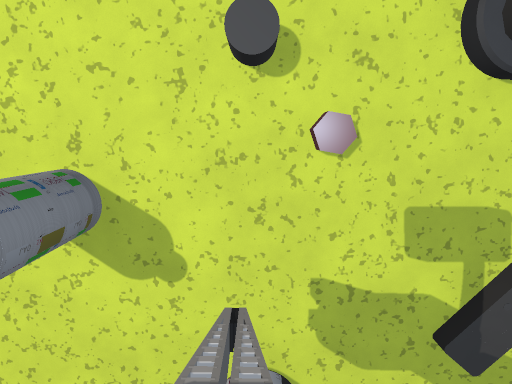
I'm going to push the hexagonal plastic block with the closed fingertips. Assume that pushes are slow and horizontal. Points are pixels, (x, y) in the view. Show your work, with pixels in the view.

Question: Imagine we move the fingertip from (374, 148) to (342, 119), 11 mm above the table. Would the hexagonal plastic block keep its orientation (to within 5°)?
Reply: Center of mass: (332, 133)
Looking along the push, its line passes 12 mm right of the center of mass.
Pushing on the right turns it counterclockwise.
Answer: No.
